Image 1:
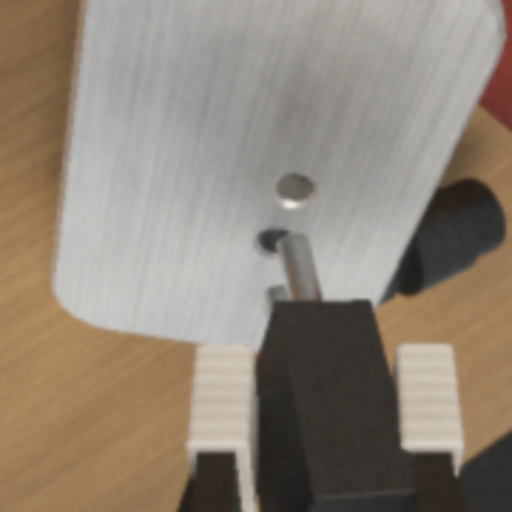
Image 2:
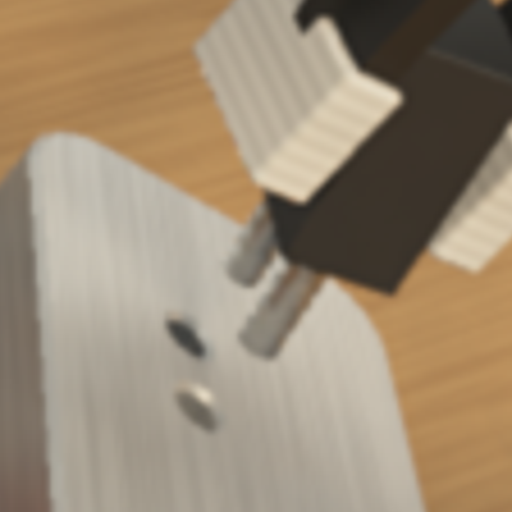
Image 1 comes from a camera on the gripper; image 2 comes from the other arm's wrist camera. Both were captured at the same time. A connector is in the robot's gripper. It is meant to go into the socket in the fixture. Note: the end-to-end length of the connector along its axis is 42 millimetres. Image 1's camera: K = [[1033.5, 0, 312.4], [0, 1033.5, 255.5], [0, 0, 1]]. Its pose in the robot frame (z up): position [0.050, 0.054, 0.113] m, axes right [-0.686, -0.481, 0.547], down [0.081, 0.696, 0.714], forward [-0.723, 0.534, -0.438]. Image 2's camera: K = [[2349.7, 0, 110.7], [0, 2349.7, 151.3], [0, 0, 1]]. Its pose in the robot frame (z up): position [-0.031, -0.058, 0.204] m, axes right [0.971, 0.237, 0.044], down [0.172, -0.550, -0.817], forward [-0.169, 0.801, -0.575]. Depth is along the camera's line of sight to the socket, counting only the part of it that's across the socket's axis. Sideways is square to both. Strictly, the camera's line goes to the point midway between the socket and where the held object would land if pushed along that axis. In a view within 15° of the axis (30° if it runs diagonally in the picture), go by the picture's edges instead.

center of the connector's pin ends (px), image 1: (285, 269)
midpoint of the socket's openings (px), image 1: (285, 218)
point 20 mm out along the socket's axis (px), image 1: (282, 322)
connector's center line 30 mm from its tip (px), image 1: (323, 452)
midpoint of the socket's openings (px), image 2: (194, 370)
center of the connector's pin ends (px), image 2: (249, 308)
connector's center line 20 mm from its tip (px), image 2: (339, 167)
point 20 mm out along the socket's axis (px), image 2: (311, 249)
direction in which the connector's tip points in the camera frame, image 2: [-0.44, 0.76, 0.49]
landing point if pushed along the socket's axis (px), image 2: (192, 366)
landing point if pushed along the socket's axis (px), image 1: (286, 220)

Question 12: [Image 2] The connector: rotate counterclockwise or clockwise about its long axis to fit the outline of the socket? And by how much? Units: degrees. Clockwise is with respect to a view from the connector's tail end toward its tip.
clockwise, 2.2°

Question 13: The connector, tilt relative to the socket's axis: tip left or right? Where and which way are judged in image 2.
right

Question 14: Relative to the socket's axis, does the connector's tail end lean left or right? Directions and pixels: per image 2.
left

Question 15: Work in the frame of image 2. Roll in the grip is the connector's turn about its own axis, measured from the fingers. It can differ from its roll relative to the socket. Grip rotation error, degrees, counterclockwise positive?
-12.7°

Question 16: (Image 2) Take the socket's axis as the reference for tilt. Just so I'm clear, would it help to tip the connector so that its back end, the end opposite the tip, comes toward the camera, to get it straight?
No

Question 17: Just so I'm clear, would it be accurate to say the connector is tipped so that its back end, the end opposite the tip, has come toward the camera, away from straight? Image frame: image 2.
Yes

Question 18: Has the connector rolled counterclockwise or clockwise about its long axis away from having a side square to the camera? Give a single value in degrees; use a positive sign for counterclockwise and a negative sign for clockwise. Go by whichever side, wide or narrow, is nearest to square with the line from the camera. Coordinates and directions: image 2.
28.0
